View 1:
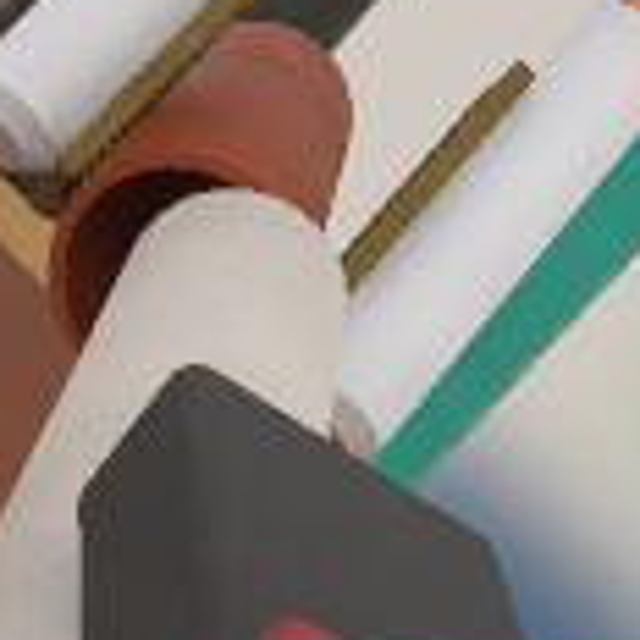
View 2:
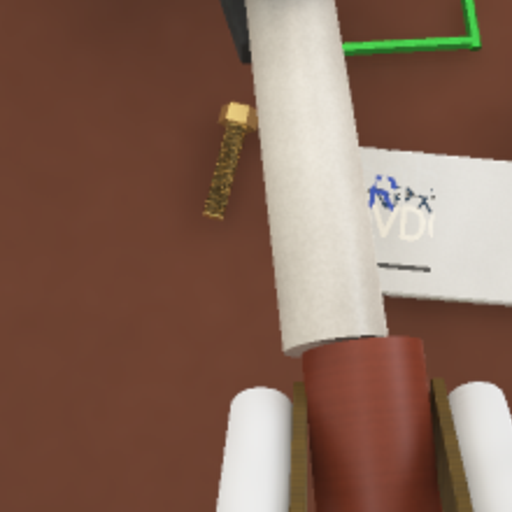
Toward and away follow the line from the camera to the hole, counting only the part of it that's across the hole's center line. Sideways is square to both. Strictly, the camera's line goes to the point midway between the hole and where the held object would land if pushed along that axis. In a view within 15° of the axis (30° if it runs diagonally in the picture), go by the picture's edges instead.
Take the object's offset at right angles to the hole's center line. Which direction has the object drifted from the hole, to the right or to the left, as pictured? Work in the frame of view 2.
It has drifted to the left.
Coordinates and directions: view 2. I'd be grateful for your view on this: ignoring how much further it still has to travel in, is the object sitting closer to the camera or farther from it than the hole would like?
closer
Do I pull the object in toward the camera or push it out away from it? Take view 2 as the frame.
Push it out away from the camera, 2.3 mm.
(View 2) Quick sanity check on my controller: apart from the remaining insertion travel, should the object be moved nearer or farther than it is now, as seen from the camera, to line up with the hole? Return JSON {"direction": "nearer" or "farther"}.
{"direction": "farther"}
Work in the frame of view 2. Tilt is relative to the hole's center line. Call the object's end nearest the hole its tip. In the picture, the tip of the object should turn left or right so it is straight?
left
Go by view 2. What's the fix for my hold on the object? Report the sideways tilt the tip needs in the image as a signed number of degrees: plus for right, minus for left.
-2°
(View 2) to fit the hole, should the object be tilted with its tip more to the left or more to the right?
left
